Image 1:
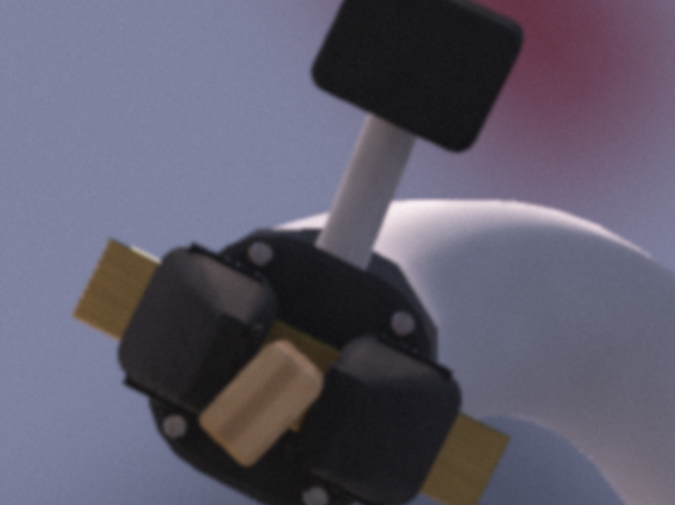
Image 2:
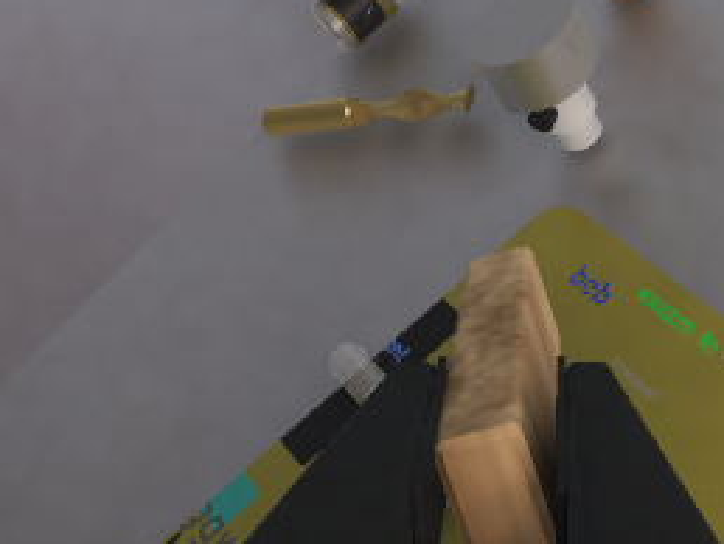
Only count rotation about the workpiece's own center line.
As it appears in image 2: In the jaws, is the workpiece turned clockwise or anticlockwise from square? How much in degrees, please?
17 degrees anticlockwise

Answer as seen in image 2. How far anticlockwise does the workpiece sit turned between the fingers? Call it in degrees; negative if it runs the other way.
17

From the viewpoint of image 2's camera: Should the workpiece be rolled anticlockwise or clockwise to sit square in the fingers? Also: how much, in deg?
17 degrees clockwise

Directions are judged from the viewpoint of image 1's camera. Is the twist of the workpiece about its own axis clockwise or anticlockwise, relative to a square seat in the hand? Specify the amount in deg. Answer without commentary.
17 degrees clockwise
